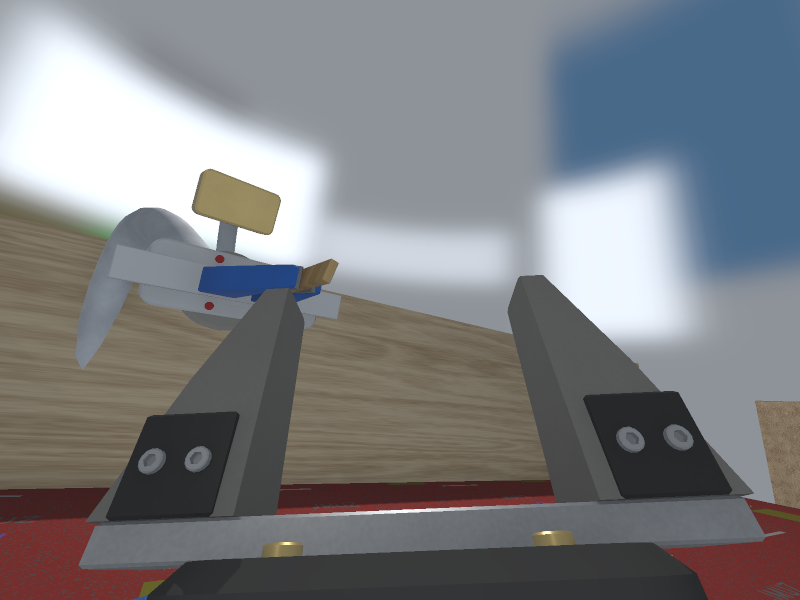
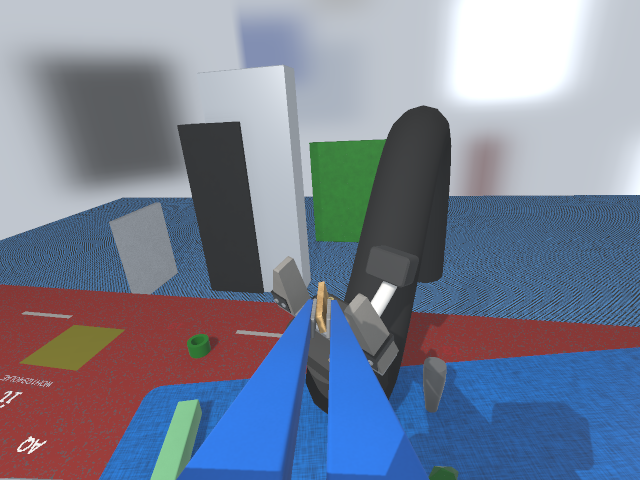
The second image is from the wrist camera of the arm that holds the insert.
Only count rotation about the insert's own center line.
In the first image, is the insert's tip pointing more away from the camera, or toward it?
toward

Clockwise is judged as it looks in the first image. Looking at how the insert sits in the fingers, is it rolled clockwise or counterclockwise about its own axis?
clockwise

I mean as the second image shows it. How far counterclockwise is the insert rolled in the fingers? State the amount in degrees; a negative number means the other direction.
15

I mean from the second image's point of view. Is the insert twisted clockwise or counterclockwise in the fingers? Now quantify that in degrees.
15 degrees counterclockwise
